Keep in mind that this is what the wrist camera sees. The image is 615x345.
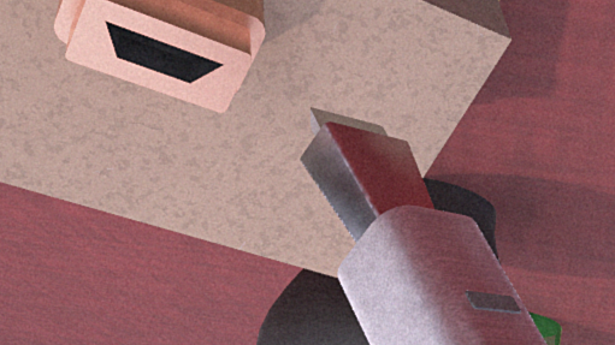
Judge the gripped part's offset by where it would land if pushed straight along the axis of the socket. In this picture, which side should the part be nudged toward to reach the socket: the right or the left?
It should be nudged toward the left.

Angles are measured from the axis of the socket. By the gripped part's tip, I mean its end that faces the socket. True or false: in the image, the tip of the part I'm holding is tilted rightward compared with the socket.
False

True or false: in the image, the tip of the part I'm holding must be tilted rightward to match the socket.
True

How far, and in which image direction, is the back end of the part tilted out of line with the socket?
16° to the right

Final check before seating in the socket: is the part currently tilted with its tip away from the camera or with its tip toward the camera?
It is tilted with its tip 8° toward the camera.

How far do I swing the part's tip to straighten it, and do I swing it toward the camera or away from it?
8°, away from the camera

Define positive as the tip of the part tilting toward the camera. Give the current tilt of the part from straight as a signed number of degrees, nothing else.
8

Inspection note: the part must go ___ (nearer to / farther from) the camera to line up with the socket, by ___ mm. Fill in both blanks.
Nearer to, 9.3 mm

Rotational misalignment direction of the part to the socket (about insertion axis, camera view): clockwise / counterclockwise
clockwise

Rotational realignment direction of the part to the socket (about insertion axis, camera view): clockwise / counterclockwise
counterclockwise
